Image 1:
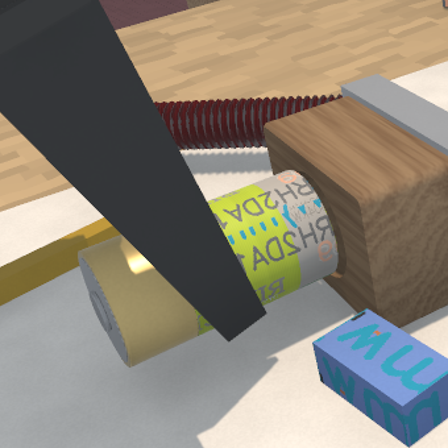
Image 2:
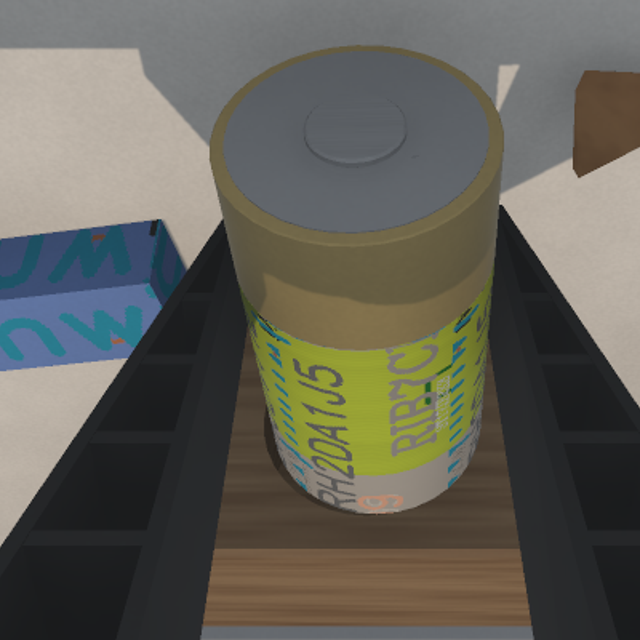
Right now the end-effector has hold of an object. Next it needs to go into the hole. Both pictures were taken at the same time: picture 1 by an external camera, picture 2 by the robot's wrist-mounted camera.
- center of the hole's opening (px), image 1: (318, 225)
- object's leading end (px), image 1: (309, 222)
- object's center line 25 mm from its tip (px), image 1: (231, 255)
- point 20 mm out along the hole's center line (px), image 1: (255, 250)
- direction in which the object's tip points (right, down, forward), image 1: [0.80, -0.36, 0.48]
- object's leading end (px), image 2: (376, 419)
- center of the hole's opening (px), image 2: (366, 420)
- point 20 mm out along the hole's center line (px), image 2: (366, 348)
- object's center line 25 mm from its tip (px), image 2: (369, 326)
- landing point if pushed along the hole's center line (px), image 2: (376, 425)
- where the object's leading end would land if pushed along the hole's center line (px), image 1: (315, 219)
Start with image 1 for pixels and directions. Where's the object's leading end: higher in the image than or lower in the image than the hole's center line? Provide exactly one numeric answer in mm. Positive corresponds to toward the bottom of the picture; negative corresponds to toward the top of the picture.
-2
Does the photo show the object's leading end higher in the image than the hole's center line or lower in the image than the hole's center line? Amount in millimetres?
higher, 2 mm
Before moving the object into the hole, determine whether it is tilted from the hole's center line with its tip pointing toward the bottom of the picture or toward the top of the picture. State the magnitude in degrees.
up, 1°
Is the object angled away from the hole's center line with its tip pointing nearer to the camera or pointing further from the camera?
further
